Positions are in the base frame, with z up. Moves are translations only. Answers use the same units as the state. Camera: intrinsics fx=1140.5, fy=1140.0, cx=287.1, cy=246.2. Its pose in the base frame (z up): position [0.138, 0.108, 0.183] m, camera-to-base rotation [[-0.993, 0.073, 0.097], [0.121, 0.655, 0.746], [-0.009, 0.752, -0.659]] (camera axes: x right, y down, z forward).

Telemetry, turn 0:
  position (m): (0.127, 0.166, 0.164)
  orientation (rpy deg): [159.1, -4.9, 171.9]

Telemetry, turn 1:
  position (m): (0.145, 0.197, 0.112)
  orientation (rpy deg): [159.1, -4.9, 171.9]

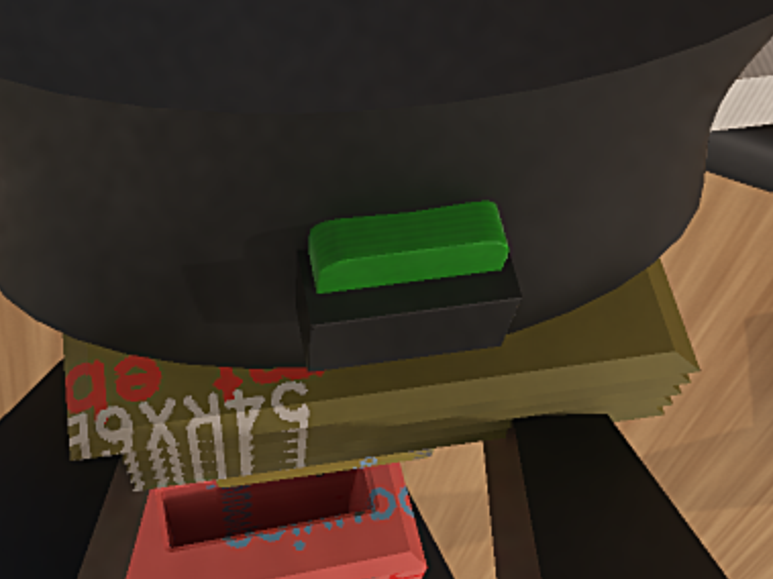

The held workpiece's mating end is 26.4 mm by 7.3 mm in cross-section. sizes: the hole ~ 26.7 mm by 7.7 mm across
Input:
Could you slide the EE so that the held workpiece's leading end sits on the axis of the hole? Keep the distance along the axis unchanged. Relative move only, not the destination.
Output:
(0.007, 0.000, 0.003)
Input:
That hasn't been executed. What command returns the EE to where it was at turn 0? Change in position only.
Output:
(-0.018, -0.031, 0.052)
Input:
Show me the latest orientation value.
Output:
[159.1, -4.9, 171.9]
